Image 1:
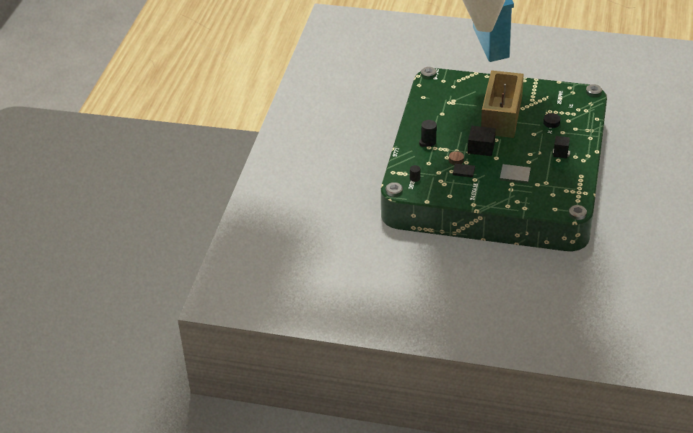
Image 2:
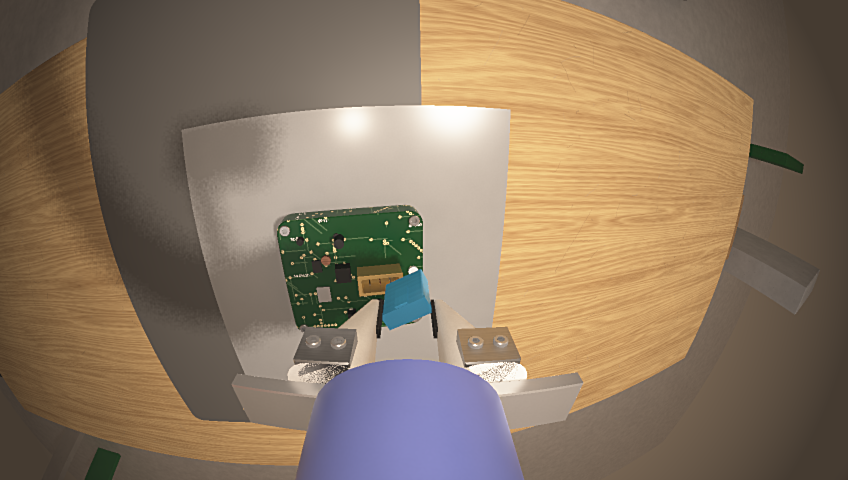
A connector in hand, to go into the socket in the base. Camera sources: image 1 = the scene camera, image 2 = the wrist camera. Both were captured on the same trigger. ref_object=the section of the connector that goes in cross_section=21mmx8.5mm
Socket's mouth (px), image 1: (503, 90)
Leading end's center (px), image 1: (491, 42)
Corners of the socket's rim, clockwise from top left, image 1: (495, 73), (517, 75), (511, 108), (488, 105)
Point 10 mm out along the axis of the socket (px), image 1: (504, 69)
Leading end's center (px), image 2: (406, 283)
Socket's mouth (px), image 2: (380, 285)
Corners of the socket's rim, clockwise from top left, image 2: (361, 280), (399, 276), (399, 289), (362, 293)
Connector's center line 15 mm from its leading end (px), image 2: (406, 298)
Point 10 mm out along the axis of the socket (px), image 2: (382, 294)
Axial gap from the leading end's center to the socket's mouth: 12.9 mm
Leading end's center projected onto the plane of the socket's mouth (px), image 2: (402, 271)
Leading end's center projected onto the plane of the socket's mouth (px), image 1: (489, 69)
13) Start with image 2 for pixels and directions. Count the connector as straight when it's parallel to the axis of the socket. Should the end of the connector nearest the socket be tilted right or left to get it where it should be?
left
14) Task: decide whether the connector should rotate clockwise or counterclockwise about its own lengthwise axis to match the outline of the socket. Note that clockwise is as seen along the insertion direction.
Clockwise
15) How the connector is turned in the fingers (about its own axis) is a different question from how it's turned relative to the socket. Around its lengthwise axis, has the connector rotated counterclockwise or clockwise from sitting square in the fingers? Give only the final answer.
Counterclockwise
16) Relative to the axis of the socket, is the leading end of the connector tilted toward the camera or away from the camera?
Away
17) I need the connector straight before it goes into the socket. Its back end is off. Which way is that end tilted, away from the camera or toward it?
Toward the camera.
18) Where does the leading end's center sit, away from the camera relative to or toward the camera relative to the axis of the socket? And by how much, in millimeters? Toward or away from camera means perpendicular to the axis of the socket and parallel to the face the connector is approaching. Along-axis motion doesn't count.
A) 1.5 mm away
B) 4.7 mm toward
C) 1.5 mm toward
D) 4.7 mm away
B
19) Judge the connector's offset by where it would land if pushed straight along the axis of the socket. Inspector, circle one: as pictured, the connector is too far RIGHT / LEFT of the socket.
Right
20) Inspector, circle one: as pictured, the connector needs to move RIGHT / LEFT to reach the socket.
Left
